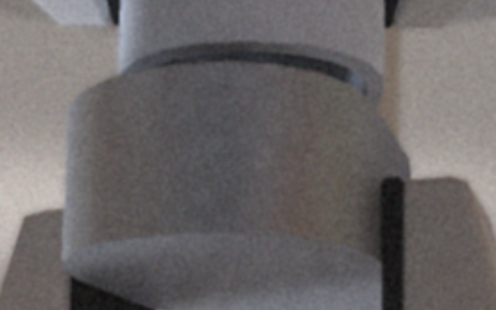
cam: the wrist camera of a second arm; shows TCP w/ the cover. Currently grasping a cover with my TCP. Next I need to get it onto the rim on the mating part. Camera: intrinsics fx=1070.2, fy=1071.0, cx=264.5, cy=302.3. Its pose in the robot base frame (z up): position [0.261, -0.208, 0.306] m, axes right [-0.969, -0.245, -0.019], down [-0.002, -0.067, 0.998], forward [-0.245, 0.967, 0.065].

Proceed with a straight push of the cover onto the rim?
Not yet. Swing the cover's back end 2° farther from the camera, pivoting on its leading end. Turn it 20° clockwise, as seen from its back end. Then push it straight on.

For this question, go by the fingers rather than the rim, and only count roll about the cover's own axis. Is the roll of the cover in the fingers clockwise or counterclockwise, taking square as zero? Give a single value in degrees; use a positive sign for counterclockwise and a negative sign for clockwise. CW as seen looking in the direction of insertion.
0

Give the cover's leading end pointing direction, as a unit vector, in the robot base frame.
[-0.05, 0.24, -0.97]

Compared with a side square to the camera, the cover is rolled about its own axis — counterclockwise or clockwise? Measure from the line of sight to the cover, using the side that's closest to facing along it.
counterclockwise

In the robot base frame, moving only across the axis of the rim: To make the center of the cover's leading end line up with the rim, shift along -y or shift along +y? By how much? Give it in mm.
0.0 mm

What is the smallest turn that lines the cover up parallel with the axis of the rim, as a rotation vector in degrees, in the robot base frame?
[-2, 0, 0]

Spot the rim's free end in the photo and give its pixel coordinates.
[251, 115]

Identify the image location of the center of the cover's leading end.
[251, 144]

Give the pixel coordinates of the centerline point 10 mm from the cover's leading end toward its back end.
[250, 252]

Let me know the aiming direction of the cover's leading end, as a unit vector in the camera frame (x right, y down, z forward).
[0.00, -0.98, 0.18]

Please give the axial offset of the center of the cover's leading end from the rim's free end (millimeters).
2.7

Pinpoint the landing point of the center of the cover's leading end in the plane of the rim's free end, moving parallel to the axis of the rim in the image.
[251, 115]

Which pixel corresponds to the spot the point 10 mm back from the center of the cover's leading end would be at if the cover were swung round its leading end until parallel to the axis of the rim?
[250, 252]

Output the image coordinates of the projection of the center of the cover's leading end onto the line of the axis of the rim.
[251, 144]
